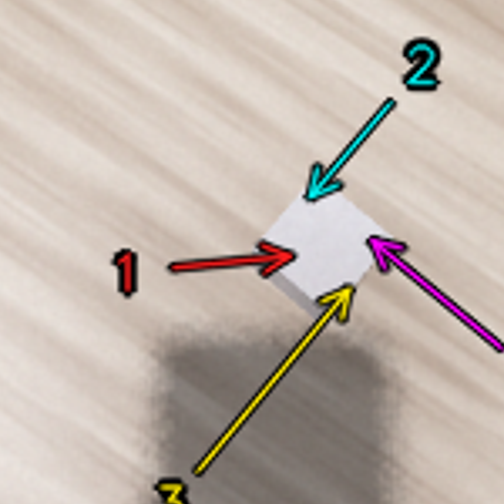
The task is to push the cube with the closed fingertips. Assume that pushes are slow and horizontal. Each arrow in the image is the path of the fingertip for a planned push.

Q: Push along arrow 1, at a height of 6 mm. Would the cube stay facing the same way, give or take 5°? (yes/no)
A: yes
